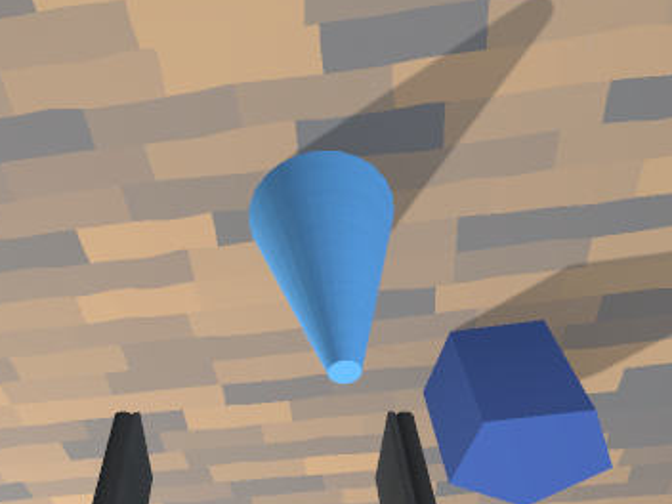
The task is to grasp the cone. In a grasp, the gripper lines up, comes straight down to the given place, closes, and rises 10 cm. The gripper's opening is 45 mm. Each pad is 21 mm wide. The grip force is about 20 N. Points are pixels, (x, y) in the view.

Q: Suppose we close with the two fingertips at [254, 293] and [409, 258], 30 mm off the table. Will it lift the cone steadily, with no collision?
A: Yes.
